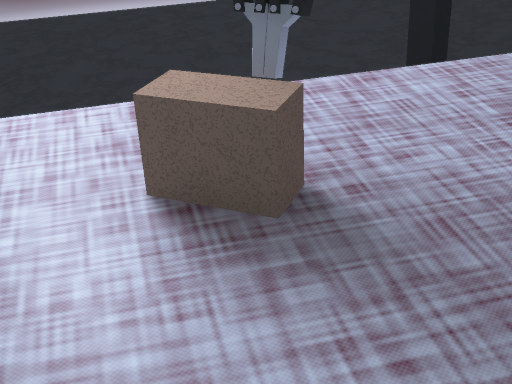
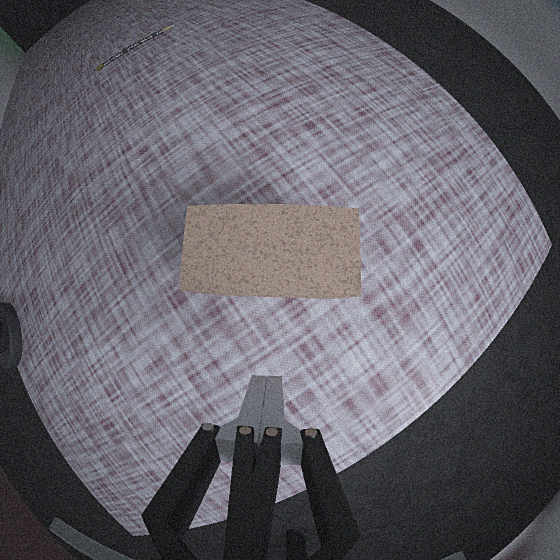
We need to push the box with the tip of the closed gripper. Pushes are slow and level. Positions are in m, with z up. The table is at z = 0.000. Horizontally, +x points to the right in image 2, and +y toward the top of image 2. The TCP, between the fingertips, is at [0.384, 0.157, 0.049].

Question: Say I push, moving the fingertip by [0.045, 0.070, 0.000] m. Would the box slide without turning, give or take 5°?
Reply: No.
